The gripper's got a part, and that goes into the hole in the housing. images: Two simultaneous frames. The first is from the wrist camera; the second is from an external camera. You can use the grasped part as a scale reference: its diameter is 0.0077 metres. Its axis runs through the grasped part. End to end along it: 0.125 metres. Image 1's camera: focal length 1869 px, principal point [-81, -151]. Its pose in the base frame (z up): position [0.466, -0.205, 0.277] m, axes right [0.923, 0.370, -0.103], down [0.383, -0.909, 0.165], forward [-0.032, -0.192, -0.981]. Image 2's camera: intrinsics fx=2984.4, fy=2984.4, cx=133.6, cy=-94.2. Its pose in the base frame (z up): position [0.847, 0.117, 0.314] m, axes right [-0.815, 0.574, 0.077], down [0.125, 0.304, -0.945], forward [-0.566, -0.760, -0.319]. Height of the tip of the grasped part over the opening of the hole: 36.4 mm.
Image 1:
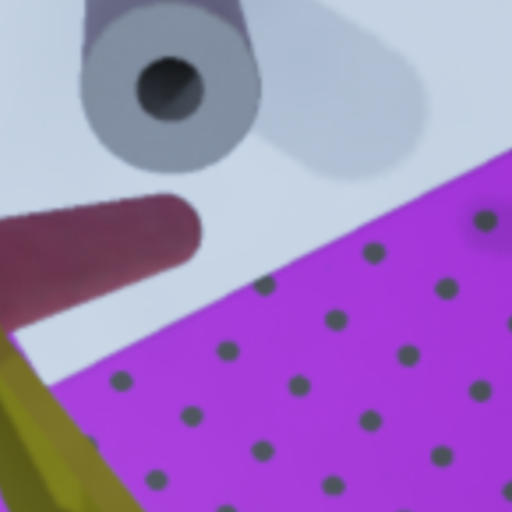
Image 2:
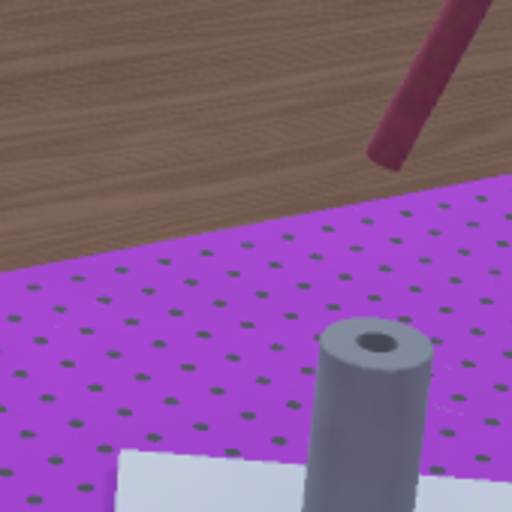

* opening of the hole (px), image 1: [169, 89]
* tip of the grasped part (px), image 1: [165, 230]
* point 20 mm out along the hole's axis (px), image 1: [175, 142]
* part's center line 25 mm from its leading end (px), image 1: [118, 243]
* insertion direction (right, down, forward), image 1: [0.10, -0.17, 0.98]
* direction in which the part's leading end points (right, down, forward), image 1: [0.29, 0.15, 0.94]
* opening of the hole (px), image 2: [377, 342]
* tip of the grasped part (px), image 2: [382, 159]
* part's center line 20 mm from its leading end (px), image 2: [431, 70]
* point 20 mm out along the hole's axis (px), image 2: [388, 247]
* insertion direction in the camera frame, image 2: [-0.08, 0.94, 0.32]
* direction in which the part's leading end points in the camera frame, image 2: [-0.43, 0.85, 0.29]
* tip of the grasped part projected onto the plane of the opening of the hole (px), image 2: [362, 333]
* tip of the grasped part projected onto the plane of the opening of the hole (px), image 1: [157, 120]

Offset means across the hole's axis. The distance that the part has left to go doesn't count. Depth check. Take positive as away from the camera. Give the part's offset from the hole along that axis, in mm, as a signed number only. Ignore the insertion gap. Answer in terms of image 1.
+4

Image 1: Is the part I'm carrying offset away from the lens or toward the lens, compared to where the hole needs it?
It's offset away from the lens.

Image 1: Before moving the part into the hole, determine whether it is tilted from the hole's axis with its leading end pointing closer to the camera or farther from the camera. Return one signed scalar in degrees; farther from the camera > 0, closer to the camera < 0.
19

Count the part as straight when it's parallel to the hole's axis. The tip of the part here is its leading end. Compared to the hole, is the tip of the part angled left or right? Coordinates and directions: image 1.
Right.

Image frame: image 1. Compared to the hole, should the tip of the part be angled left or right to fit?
Left.

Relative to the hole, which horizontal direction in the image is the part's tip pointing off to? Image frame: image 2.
Left

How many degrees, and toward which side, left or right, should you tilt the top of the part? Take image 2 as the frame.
21 degrees, left
